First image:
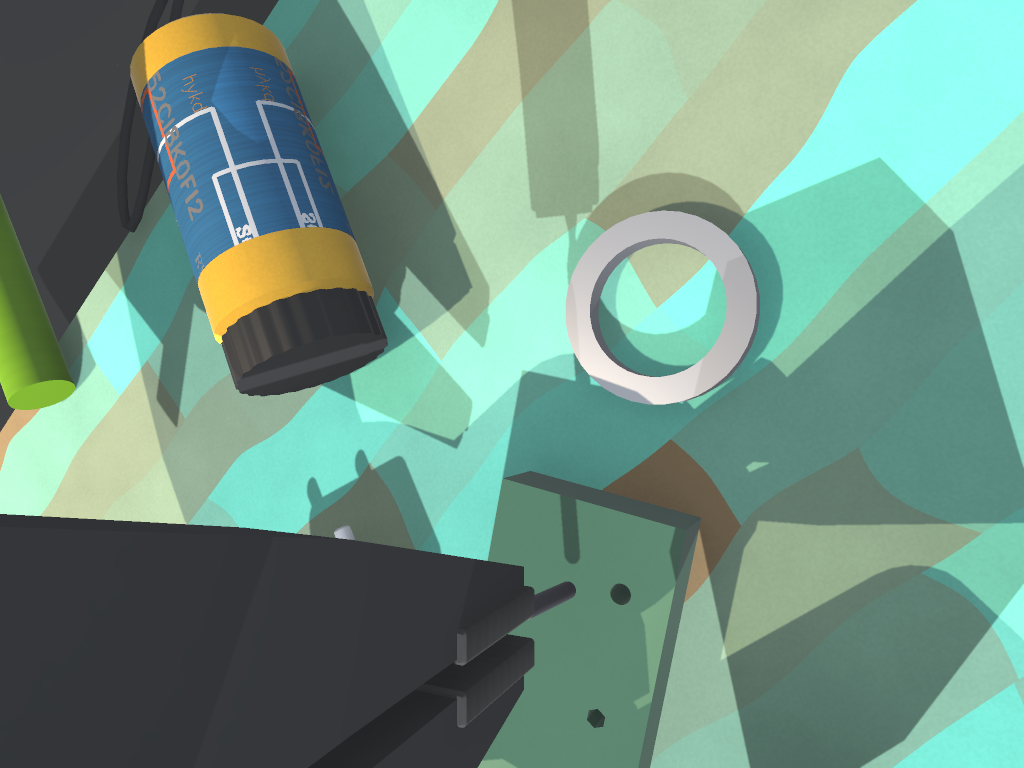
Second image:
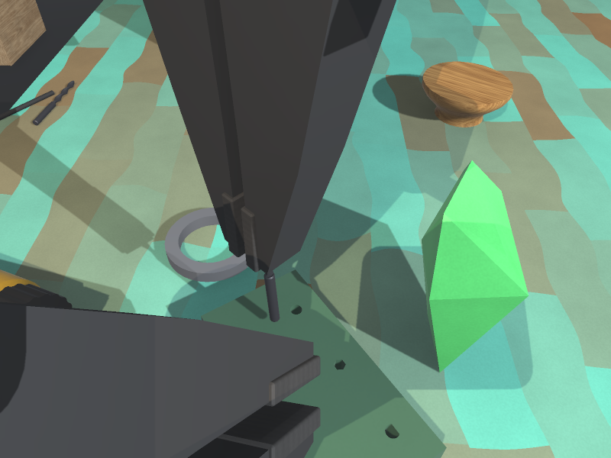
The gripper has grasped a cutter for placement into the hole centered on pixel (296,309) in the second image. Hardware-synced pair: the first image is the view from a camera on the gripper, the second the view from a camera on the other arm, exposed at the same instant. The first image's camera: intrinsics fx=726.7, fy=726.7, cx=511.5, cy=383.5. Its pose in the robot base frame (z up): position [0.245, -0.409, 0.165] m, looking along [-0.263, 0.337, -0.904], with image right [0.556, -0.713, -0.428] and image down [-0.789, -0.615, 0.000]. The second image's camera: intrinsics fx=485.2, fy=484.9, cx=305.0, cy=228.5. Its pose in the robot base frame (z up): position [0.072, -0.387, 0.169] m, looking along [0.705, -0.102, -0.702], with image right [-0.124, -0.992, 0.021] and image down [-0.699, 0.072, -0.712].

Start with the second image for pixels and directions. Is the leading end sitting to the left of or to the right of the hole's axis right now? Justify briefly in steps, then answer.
Leading end at [274, 318], hole at [296, 309]
Gap along the axis ≈ 3.7 mm
Pushed straight in, it lands at [275, 324]
Its miss has a component of 21.2 px left
Scale that way ≈ 2.64 px/mm
Offset = 21.2 / 2.64 = 8.0 mm
So: Left
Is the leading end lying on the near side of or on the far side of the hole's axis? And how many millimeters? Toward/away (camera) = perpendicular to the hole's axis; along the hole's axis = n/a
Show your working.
The second image: leading end at [274, 318], hole at [296, 309]
The first image: leading end at [568, 589], hole at [620, 594]
Let g be the gap along the axis, d the offset away from the second image's camera, and s the offset to the right in the second image
s ≈ -8.0 mm
In the second image it looks -3.3 mm out along the axis: 0.59 g + 0.81 d + 0.03 s = -3.3
In the first image it looks 7.8 mm out along the axis: 0.39 g - 0.92 d - 0.04 s = 7.8
Solving: g = 3.8 mm, d = -6.5 mm
So: 6.5 mm to the near side
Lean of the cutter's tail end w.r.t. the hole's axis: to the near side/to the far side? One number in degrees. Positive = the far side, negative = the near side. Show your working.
If it were straight, the cutter would be seen about 35° from end-on
It's seen about 39° from end-on
Its tail end leans 39 - 35 = 4° to the far side, so its leading end points to the near side
So: 4
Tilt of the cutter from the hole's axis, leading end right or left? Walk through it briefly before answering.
Leading end at [274, 318]
20 mm back along its center line: [270, 281]
If it were straight, that would be at [273, 284]
The difference has a component of 3.5 px left
At about 2.95 px/mm, that's 3.5 / 2.95 = 1.2 mm
Its tail end leans asin(1.2 / 20) = 3° that way, so its leading end points right
So: Right
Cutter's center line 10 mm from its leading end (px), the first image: [550, 597]
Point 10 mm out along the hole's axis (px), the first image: [605, 607]
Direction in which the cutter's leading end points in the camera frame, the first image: [0.42, 0.09, 0.90]
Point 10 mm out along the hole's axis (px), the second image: [296, 293]
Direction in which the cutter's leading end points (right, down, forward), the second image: [0.04, 0.76, 0.65]
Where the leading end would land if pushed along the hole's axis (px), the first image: [574, 585]
